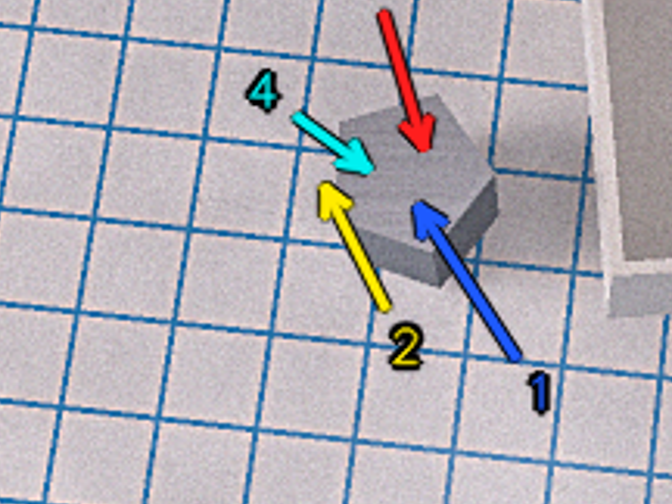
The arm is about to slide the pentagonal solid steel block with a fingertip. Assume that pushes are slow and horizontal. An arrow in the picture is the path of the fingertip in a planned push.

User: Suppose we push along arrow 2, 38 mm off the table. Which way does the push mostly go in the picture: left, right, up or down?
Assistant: up

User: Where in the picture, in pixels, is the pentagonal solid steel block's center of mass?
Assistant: (412, 193)

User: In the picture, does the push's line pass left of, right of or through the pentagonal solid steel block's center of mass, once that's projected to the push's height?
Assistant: Left of it

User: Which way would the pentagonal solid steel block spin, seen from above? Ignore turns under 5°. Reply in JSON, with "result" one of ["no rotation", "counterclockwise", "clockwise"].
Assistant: {"result": "clockwise"}
